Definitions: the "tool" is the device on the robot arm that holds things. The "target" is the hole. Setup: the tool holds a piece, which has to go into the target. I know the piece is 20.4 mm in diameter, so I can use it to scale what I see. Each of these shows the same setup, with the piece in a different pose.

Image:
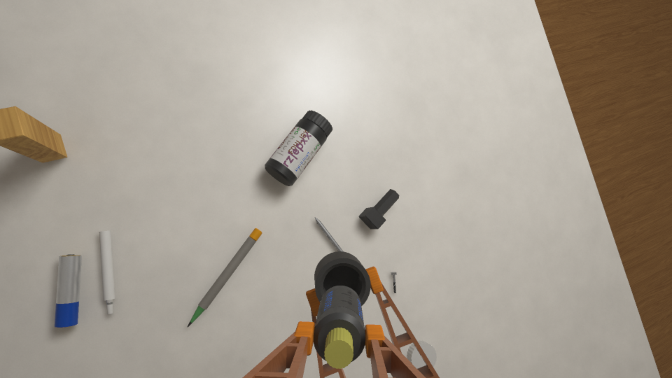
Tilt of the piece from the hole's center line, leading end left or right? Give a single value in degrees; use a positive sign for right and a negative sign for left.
5.4
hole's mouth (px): (343, 286)
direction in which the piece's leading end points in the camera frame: [0.02, 0.00, 1.00]

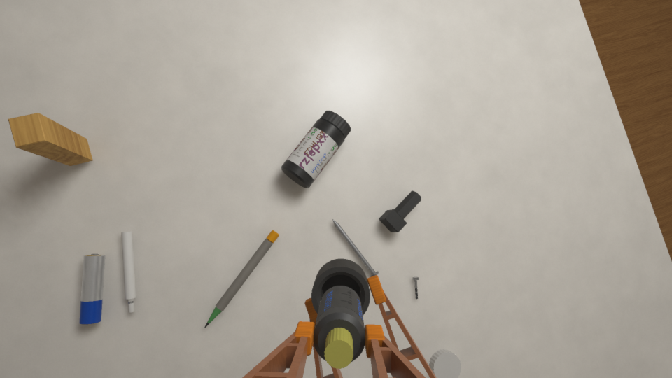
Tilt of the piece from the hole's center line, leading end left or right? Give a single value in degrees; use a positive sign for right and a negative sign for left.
0.0
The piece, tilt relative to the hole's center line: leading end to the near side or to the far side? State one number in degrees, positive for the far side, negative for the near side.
0.0
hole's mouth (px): (340, 296)
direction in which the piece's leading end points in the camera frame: [0.02, 0.00, 1.00]

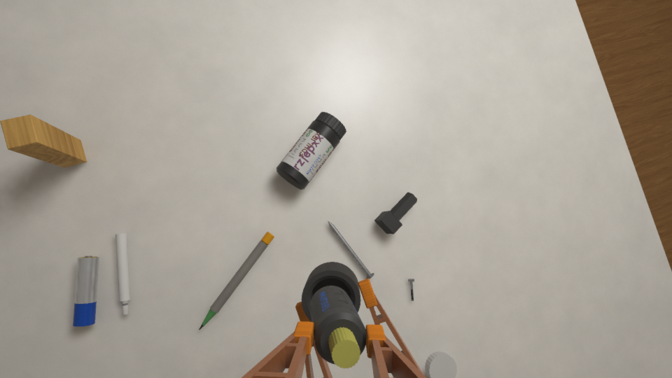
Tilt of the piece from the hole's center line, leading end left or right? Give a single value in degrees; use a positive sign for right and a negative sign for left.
-7.8
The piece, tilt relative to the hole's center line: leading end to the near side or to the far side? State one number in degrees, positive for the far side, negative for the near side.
1.0
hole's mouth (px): (331, 299)
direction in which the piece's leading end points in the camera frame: [-0.11, 0.00, 0.99]

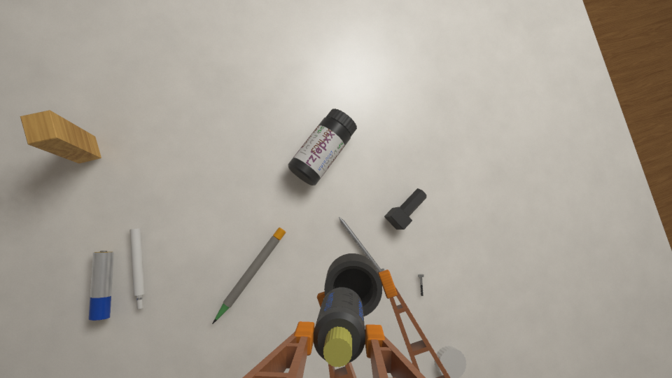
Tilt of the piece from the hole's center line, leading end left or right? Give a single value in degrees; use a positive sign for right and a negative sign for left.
1.2
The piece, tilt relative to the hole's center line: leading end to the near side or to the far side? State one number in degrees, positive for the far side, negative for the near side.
1.6
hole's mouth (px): (353, 289)
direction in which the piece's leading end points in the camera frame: [0.05, 0.02, 1.00]

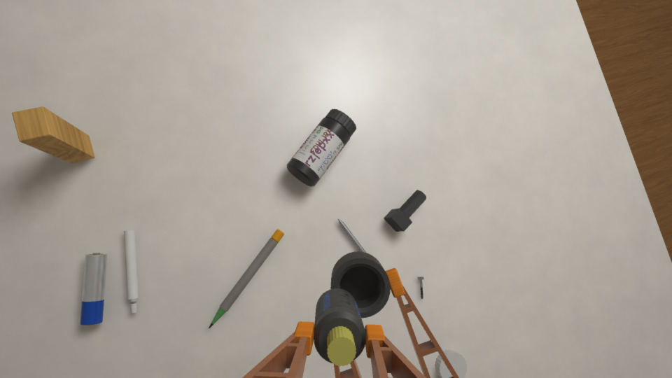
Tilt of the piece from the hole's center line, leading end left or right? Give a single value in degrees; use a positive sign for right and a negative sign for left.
-1.9
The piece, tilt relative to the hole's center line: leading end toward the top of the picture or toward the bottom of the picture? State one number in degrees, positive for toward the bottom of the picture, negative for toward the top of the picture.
1.7
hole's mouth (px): (360, 288)
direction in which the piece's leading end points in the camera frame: [-0.03, 0.04, 1.00]
